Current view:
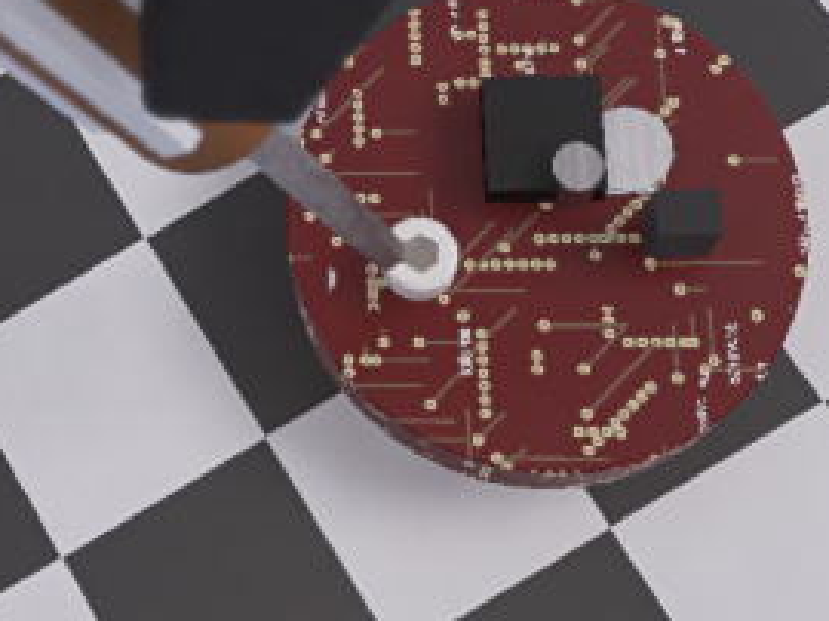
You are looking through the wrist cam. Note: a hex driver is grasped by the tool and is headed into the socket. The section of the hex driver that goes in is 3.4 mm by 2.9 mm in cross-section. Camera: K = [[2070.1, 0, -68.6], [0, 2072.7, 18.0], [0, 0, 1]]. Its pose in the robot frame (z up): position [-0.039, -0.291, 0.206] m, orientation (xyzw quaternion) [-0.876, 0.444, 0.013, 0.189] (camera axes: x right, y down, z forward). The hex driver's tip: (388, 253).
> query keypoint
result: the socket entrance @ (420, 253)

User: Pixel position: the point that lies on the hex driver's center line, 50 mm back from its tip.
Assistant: (202, 88)

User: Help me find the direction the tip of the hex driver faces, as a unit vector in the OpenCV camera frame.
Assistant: [0.44, 0.32, 0.84]

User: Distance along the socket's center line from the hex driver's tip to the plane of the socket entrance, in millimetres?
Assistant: Can't tell exactly from nearly end-on: probably 0 to 11 mm. A side view would settle it.

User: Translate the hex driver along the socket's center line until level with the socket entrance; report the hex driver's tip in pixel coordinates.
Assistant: (388, 266)

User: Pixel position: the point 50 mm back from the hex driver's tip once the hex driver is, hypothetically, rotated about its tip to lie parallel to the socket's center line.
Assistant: (399, 88)

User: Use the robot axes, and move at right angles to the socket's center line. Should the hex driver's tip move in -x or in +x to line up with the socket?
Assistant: +x

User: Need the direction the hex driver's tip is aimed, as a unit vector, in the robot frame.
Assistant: [0.14, -0.22, -0.97]

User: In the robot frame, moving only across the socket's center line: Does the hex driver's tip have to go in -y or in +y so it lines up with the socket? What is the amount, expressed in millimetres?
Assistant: -y, 1.6 mm

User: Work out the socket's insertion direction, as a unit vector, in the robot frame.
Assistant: [0.00, 0.00, -1.00]

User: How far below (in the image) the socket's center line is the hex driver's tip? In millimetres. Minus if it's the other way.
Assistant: 1.1

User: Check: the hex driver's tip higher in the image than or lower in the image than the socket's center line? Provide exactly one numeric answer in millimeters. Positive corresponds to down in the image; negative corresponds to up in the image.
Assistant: 1.1

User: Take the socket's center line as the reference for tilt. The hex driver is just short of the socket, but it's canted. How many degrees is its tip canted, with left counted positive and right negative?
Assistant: -14.9°

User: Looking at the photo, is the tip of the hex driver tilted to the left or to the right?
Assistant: To the right.

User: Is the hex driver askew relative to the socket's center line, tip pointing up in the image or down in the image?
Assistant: Down

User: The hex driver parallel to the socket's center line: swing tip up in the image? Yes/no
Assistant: Yes

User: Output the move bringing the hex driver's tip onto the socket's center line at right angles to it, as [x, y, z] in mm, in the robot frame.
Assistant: [2.7, -1.6, 0.0]
